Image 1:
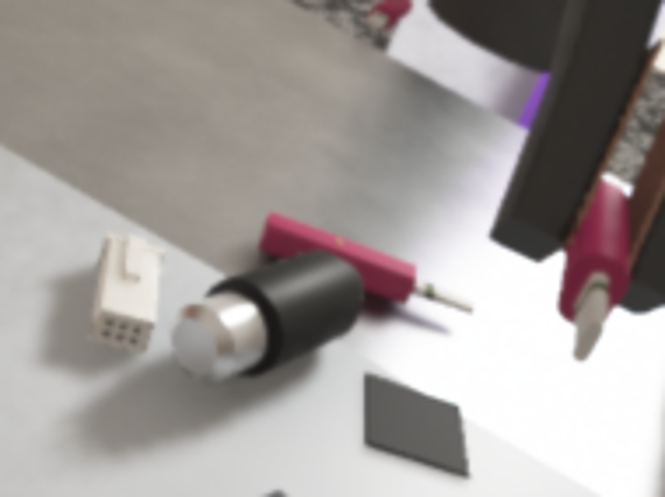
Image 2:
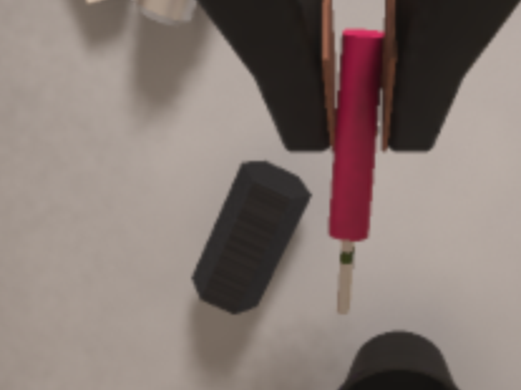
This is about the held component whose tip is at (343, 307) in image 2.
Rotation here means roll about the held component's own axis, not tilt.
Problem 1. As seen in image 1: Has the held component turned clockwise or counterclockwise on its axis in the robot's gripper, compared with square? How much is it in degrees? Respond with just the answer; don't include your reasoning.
4 deg counterclockwise
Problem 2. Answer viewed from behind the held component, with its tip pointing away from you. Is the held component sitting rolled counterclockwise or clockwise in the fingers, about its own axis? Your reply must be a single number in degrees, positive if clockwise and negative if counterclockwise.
+4
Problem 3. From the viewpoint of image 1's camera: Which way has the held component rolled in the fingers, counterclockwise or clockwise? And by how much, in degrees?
4 deg counterclockwise
